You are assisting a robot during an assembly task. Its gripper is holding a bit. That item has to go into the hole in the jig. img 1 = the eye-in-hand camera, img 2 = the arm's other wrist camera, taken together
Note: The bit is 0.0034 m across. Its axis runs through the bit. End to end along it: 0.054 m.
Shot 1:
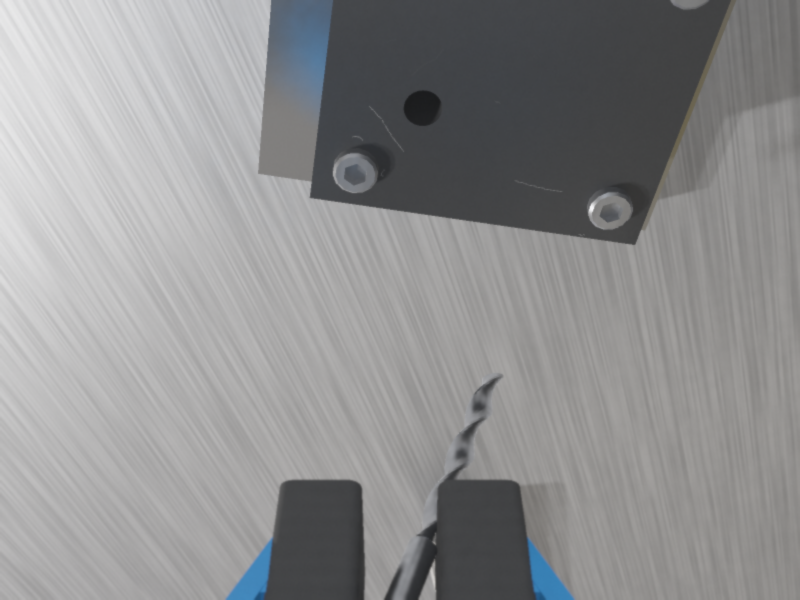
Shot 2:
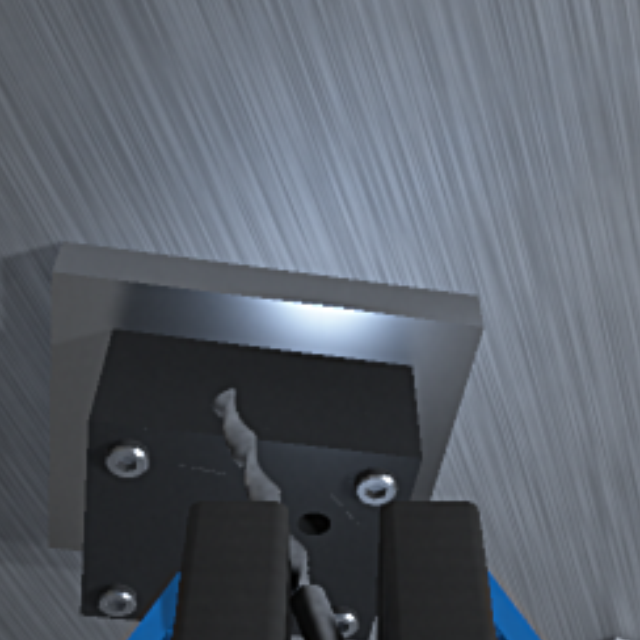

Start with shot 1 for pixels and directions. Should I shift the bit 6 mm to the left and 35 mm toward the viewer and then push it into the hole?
No. Tilt the bit's rear end 19° to the right and 2° away from the viewer, pivoting on its leading end. Then make that move, and slide it straight in.
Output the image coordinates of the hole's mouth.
(422, 108)
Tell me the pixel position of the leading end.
(492, 377)
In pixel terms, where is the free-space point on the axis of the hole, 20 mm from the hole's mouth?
(425, 189)
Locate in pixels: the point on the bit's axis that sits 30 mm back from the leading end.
(422, 547)
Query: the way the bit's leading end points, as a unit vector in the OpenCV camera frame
[0.34, -0.57, 0.75]
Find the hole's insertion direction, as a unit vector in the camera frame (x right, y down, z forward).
[0.01, -0.61, 0.80]
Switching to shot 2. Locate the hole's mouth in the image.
(314, 524)
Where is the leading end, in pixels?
(223, 398)
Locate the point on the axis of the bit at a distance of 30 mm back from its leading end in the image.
(307, 598)
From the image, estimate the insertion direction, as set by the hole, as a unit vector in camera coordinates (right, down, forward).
[-0.01, -0.58, 0.81]
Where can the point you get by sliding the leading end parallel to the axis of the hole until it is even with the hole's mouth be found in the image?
(231, 335)
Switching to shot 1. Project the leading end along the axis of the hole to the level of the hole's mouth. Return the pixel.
(486, 324)
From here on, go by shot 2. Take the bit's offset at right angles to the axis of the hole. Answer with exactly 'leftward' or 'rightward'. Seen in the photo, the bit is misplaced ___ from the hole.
leftward
